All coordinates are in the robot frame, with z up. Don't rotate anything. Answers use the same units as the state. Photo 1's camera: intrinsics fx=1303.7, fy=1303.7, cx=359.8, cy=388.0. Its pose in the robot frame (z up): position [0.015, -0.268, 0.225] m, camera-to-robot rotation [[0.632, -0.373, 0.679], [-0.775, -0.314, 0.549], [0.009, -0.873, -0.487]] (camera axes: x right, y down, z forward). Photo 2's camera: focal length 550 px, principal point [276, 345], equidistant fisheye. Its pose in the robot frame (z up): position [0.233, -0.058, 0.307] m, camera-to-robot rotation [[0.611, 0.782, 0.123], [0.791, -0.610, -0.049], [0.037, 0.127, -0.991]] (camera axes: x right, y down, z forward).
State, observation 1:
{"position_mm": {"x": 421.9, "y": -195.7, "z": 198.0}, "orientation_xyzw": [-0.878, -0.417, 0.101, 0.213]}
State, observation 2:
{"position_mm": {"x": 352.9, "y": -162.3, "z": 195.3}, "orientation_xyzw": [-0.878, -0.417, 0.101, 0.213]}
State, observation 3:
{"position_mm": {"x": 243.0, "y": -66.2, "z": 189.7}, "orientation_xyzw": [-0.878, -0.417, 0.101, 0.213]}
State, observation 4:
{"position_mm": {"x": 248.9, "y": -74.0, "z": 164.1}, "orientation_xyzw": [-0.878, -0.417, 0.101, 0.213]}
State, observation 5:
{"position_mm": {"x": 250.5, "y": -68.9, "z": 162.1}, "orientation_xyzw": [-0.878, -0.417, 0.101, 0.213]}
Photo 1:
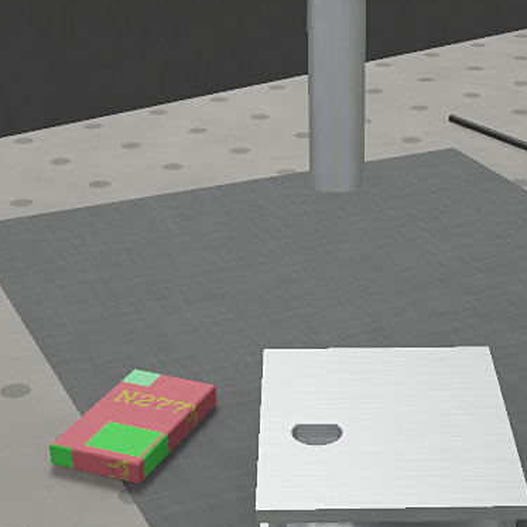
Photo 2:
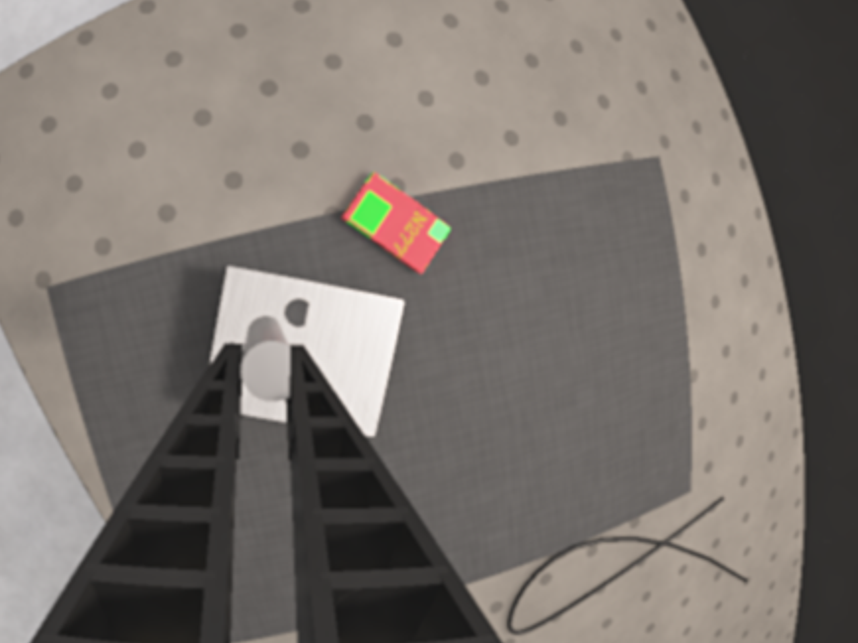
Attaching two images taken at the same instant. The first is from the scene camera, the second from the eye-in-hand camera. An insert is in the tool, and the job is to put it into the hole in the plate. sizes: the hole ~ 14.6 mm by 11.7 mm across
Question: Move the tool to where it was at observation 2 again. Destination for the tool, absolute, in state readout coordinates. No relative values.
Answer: {"x": 352.9, "y": -162.3, "z": 195.3}
